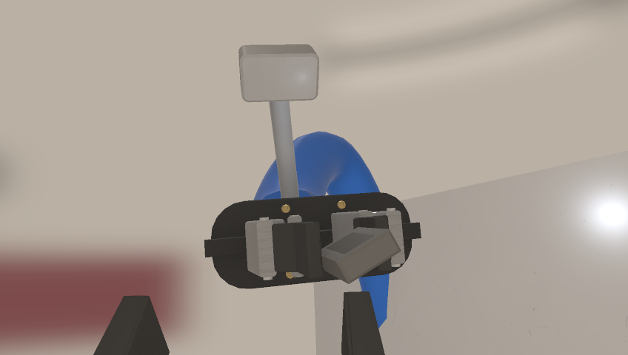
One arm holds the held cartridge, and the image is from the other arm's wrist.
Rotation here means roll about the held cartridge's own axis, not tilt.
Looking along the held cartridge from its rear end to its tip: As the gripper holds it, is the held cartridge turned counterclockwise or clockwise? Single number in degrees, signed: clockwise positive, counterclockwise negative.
25.4
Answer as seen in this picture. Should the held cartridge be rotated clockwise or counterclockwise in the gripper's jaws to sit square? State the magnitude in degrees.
25.4° clockwise
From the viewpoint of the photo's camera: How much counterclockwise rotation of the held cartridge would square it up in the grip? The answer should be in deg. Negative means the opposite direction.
-25.4
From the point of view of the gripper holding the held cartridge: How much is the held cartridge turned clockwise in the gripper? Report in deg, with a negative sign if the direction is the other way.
25.4
